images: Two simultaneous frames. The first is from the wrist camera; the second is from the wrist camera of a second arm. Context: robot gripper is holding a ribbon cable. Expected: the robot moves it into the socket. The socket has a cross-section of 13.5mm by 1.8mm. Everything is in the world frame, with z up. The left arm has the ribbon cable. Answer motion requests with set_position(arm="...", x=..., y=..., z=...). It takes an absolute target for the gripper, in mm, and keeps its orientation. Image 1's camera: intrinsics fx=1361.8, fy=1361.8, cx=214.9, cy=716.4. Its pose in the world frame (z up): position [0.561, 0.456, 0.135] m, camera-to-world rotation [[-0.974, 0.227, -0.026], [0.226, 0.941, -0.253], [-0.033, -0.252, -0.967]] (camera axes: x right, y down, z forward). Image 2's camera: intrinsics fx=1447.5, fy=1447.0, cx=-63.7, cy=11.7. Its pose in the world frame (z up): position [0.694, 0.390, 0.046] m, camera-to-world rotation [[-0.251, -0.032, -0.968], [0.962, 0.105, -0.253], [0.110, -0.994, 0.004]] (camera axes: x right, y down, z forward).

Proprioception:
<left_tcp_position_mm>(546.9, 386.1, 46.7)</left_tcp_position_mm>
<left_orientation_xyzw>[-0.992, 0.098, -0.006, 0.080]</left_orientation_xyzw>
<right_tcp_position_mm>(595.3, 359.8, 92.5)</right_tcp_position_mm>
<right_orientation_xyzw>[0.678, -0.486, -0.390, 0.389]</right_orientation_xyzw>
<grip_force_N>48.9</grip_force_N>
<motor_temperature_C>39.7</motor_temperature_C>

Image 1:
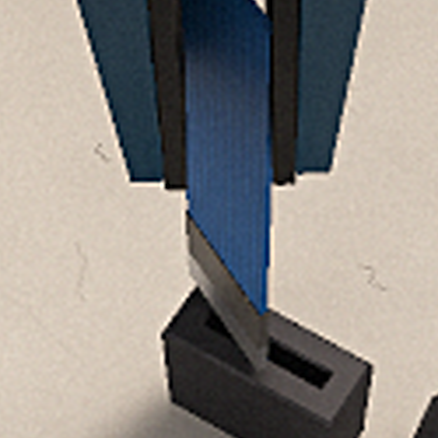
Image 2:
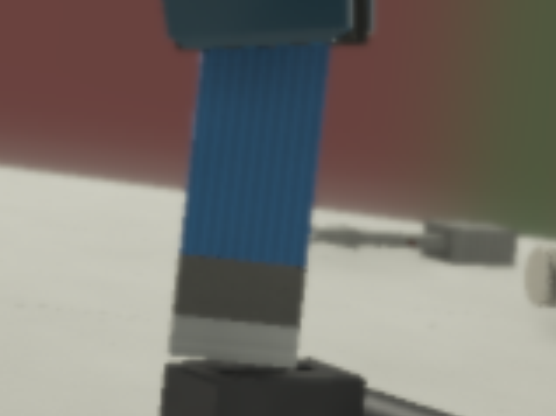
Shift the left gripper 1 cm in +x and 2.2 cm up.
set_position(arm="left", x=556.9, y=386.1, z=68.7)
